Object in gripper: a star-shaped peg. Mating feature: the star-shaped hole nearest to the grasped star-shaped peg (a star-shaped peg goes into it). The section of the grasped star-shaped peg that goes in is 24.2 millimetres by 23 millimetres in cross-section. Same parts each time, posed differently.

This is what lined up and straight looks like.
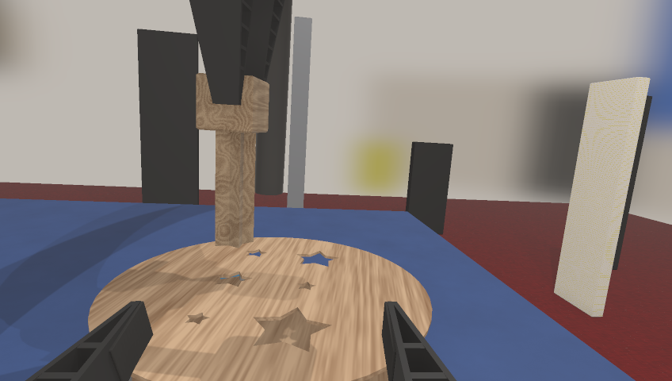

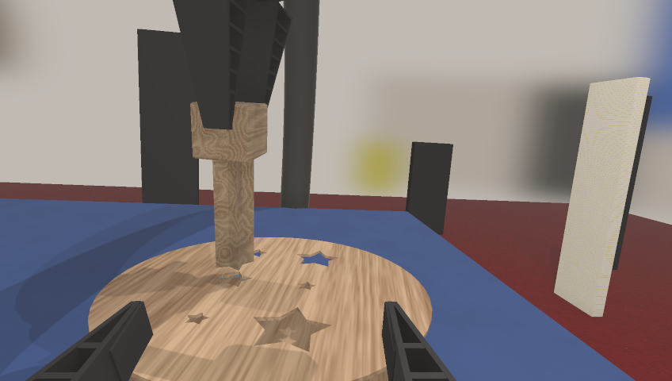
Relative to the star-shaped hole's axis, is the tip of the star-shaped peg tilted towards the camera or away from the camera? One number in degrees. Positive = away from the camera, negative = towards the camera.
6
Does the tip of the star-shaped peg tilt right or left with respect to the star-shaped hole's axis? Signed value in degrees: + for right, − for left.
2

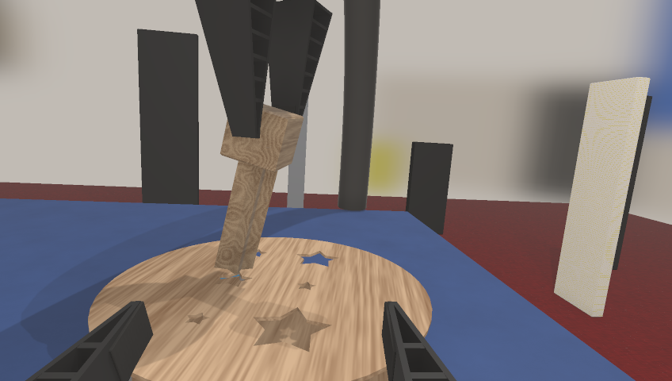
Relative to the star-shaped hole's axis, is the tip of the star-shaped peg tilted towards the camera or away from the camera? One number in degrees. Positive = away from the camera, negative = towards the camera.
8
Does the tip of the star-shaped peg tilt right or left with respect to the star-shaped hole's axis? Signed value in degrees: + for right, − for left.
-11

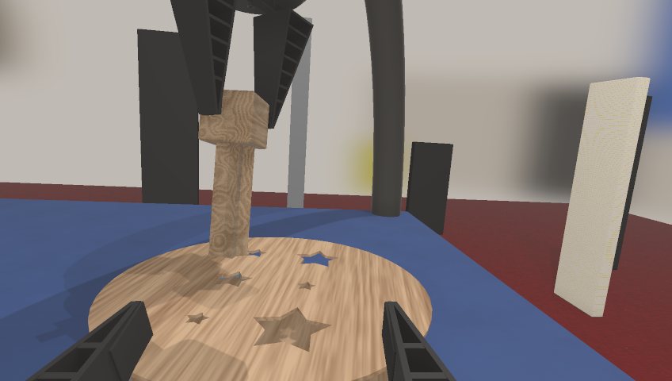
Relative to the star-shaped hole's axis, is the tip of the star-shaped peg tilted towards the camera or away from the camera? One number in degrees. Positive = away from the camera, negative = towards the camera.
-10
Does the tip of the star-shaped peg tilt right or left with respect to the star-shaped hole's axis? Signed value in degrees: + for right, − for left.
-3

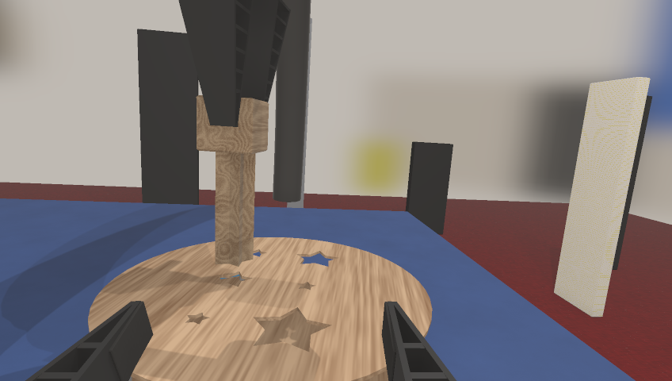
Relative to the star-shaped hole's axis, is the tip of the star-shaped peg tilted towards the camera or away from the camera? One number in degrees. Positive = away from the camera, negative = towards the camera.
0
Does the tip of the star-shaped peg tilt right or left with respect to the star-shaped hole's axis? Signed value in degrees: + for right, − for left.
0

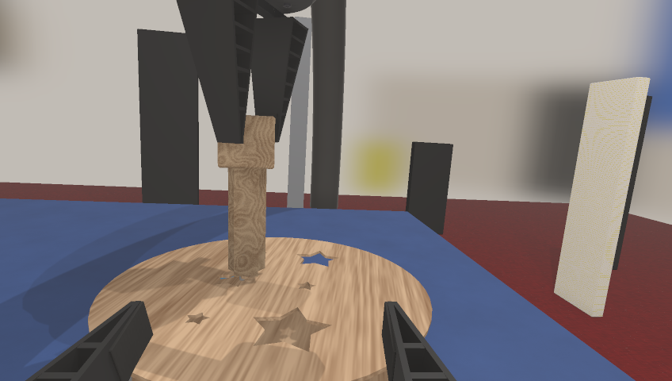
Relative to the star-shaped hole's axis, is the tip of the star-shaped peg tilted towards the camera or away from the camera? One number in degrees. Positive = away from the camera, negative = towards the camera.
-1
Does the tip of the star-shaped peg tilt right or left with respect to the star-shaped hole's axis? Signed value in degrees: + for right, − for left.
1

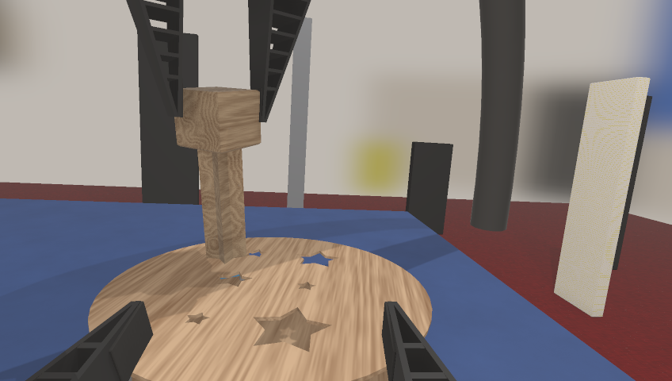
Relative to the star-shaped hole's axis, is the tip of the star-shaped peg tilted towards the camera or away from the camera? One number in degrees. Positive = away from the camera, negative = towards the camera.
8
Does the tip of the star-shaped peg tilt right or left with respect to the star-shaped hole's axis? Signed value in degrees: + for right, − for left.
4

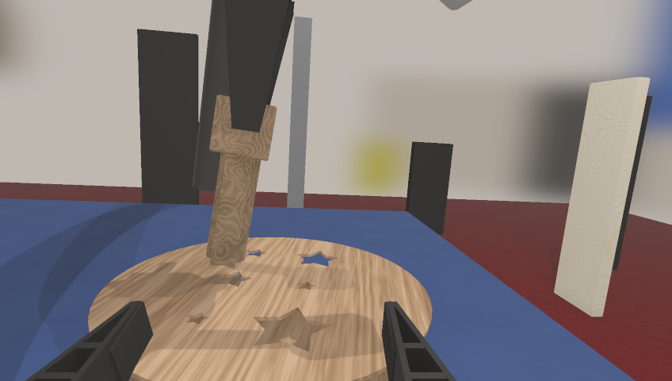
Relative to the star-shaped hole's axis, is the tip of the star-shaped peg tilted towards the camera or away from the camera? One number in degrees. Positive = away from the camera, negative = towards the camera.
3
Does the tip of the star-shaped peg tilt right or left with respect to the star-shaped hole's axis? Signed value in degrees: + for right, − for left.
-8
